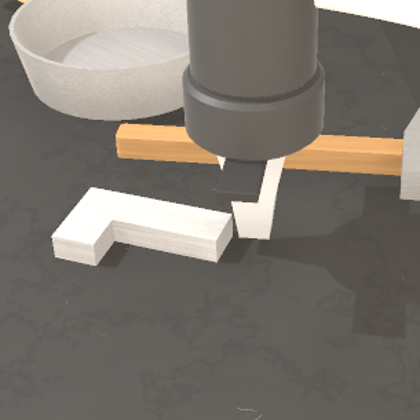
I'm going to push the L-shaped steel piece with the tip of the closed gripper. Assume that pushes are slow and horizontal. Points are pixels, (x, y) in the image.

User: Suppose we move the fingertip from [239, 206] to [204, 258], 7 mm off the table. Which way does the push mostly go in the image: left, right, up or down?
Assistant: down

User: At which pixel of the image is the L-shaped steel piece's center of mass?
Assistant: [137, 226]

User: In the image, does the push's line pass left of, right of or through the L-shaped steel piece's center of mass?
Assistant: Right of it

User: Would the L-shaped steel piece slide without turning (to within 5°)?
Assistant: No.
